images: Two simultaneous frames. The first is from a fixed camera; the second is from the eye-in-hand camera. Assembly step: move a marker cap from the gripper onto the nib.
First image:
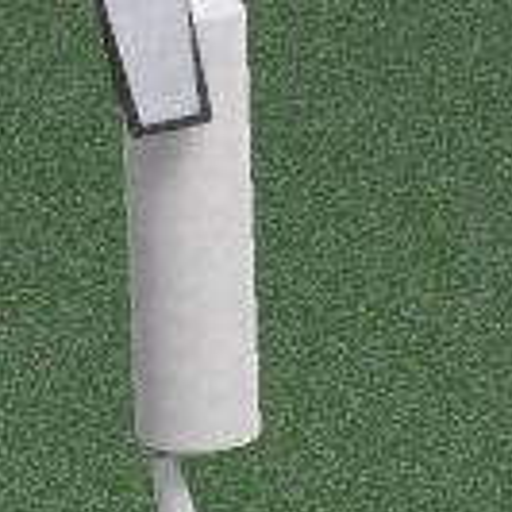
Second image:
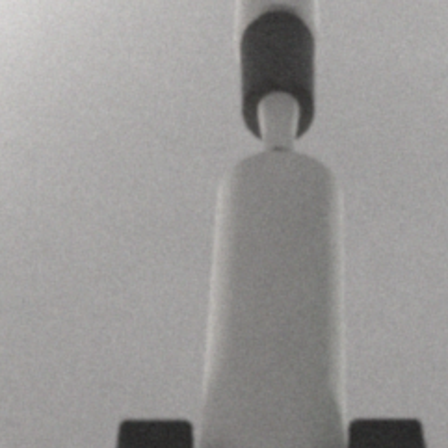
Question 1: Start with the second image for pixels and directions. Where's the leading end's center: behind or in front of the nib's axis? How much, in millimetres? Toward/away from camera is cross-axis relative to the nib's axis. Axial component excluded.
Behind, 4 mm
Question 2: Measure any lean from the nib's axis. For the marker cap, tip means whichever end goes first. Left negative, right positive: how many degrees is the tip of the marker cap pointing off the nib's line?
1.8°
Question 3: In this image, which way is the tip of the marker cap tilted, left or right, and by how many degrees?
Right, 1.8 degrees
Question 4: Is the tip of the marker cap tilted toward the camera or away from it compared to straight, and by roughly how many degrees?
Toward the camera, 9.5°
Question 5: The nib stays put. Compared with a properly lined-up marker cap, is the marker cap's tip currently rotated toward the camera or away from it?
The tip is rotated 9.5° toward the camera.
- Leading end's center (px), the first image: (197, 435)
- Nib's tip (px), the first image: (163, 454)
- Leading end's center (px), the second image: (280, 199)
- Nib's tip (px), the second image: (279, 158)
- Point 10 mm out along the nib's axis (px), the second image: (279, 205)
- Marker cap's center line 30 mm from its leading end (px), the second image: (274, 397)
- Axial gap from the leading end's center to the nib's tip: 1 mm
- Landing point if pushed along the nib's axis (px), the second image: (280, 193)
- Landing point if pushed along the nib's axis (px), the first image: (200, 446)
